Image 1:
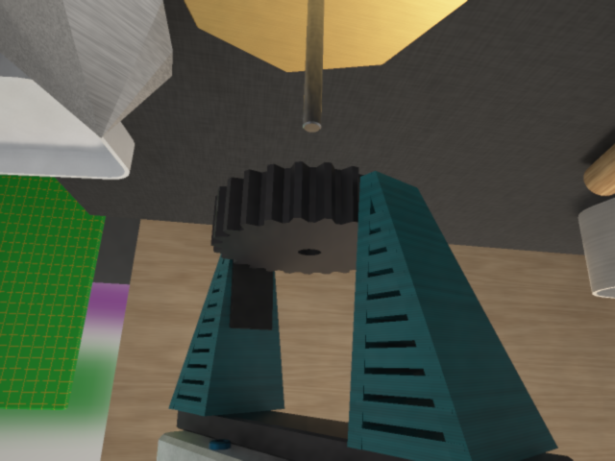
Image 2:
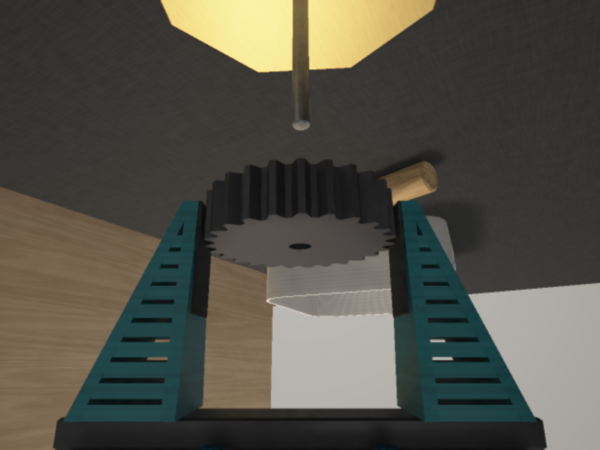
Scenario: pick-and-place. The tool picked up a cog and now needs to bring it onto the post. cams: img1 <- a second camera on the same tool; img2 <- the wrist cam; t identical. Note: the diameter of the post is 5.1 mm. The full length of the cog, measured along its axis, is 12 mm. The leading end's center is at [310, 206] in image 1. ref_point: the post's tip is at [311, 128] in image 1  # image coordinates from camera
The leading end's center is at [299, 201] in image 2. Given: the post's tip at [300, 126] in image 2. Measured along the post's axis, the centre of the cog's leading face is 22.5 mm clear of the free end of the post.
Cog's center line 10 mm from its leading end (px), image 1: [309, 243]
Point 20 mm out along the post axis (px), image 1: [309, 195]
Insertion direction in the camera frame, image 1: [0.03, -0.95, 0.32]
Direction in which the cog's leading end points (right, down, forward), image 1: [0.02, -0.94, 0.33]
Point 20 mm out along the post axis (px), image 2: [301, 191]
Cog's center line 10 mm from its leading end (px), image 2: [299, 237]
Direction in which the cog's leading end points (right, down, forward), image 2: [-0.02, -0.94, 0.33]
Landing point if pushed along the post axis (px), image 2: [299, 127]
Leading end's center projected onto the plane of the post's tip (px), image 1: [312, 129]
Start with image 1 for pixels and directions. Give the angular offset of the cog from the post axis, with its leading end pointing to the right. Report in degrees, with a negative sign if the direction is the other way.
-1
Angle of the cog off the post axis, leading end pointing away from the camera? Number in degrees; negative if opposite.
0
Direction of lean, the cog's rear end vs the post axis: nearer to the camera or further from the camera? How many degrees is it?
0 deg
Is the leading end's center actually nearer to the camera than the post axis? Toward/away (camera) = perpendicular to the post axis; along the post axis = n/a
No
